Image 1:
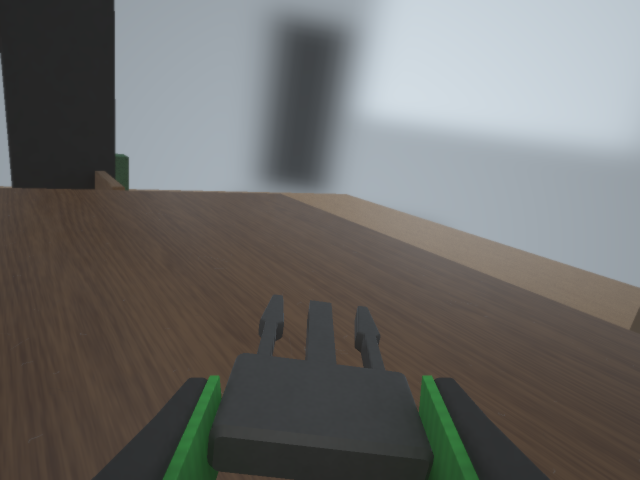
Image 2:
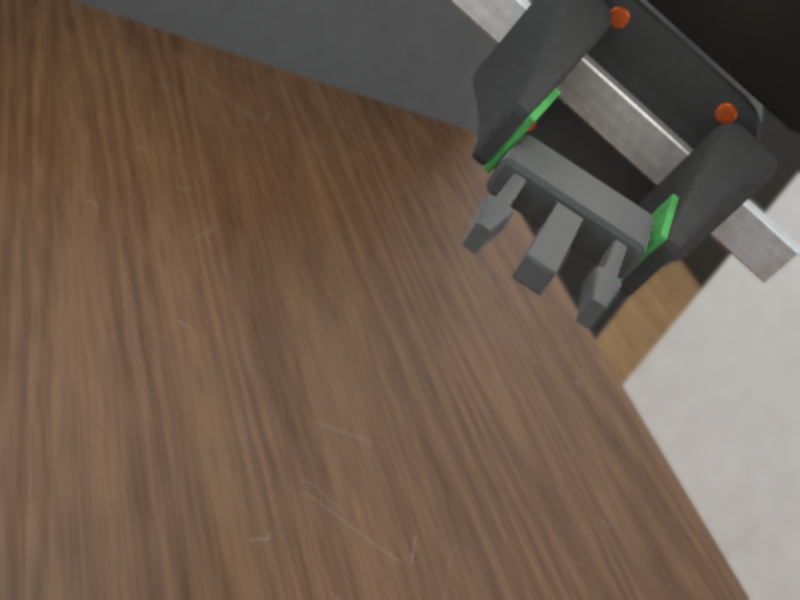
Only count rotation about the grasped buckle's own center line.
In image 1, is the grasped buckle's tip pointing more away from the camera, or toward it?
Away
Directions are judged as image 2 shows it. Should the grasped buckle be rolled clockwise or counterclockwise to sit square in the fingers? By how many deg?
Clockwise, 9 deg
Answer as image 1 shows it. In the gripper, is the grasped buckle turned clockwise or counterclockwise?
Clockwise
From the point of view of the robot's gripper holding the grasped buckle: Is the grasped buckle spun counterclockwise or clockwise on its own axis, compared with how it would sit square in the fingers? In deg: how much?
Clockwise, 9 deg
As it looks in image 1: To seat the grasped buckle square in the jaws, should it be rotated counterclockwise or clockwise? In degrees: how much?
Counterclockwise, 9 deg
